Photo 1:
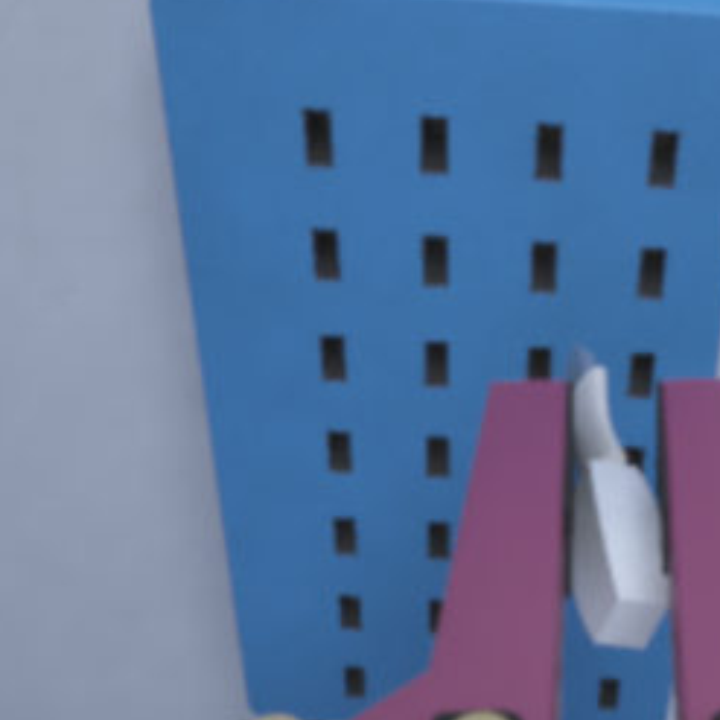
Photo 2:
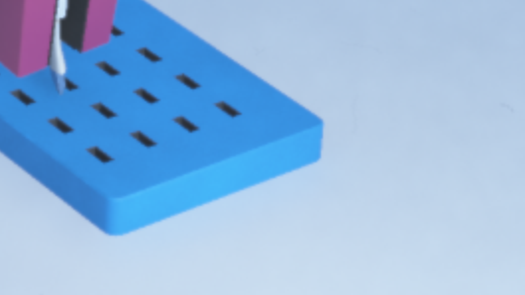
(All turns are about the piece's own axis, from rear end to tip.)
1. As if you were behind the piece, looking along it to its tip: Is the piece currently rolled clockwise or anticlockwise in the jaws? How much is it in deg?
clockwise, 21.6°
